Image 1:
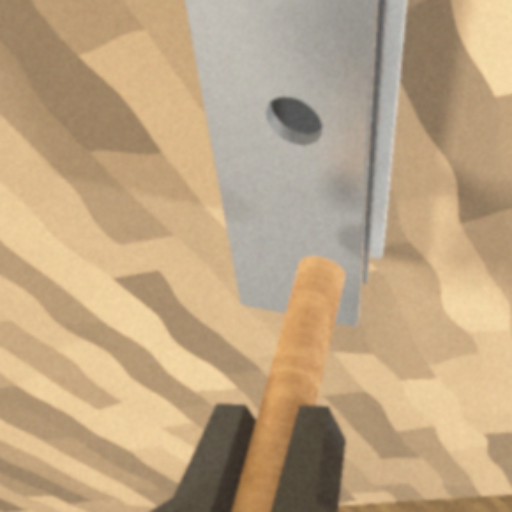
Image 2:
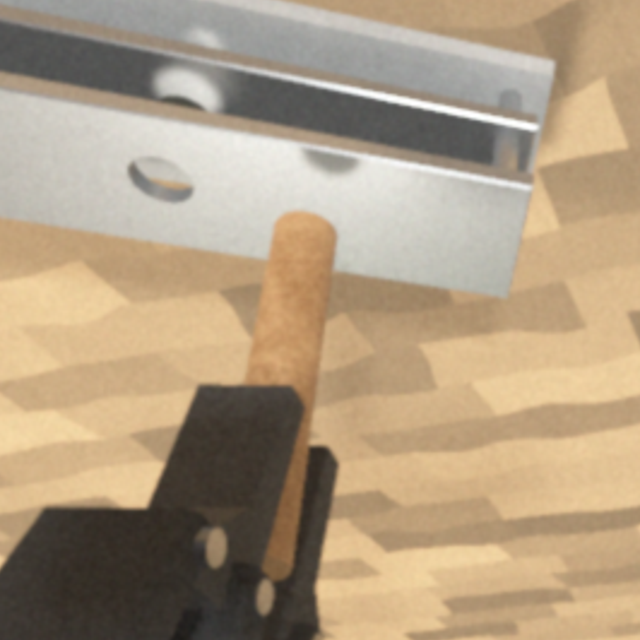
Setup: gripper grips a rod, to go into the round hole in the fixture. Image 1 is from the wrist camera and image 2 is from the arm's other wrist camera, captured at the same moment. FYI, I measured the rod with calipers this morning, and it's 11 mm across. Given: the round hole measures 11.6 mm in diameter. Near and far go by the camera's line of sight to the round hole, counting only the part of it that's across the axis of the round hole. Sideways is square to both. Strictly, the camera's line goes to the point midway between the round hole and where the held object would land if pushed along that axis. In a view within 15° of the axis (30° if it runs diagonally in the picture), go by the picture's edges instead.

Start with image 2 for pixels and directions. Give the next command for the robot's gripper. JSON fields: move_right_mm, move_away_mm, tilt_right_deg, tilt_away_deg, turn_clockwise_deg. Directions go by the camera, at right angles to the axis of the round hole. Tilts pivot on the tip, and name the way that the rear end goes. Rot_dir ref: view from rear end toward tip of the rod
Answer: {"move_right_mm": -25.6, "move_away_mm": 16.3, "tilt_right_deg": -3, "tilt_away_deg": 1, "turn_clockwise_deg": 0}
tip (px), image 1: (322, 271)
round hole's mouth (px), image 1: (294, 121)
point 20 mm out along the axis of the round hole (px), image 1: (272, 184)
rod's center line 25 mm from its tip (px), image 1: (300, 358)
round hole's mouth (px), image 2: (161, 180)
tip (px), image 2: (306, 232)
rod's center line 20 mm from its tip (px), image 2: (291, 319)
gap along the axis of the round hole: 14.5 mm
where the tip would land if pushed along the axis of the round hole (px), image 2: (320, 177)
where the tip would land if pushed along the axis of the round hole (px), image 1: (333, 229)
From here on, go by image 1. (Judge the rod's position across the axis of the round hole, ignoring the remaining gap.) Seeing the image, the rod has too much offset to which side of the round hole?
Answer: The right
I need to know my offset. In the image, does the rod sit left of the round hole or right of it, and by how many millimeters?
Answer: Right of it, 14.7 mm
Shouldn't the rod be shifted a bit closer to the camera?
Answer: Yes
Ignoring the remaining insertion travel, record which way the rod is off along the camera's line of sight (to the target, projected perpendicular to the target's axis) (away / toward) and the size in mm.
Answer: Away, 26.6 mm
